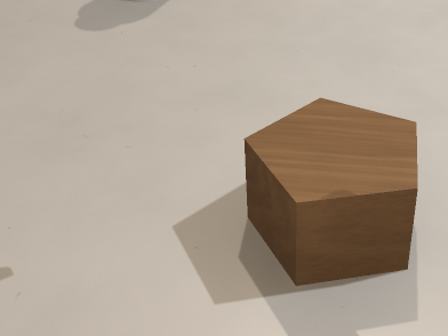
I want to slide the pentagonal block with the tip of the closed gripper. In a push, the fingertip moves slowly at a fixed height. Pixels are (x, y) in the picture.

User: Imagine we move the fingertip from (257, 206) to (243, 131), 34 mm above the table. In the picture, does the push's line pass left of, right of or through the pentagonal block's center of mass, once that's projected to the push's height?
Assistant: Left of it

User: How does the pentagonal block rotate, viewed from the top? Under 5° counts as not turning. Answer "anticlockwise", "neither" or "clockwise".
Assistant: clockwise
